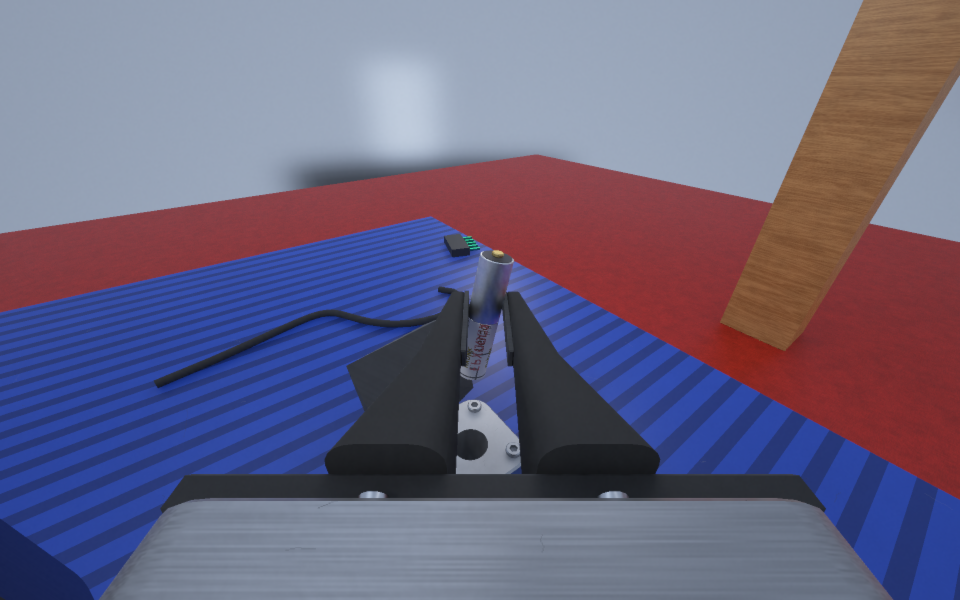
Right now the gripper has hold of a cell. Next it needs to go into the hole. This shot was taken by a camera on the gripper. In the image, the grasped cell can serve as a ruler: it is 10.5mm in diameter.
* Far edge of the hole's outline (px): (470, 429)
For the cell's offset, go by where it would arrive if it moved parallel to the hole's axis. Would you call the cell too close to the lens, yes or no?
No
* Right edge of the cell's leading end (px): (484, 373)
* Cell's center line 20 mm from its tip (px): (481, 323)
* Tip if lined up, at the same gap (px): (469, 400)
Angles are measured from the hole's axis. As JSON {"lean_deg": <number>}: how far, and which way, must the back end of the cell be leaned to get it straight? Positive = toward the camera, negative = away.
{"lean_deg": 5.1}
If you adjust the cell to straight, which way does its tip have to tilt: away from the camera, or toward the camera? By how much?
Away from the camera, 5.1 degrees
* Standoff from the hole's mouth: 2.21 cm
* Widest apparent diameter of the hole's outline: 35 px
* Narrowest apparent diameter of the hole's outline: 31 px
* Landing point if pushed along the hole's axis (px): (471, 413)
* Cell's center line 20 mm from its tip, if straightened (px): (470, 325)
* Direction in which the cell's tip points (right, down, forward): [-0.19, 0.88, 0.44]
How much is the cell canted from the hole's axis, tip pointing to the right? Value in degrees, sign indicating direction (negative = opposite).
-11.4
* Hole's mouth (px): (470, 444)
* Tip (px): (470, 371)
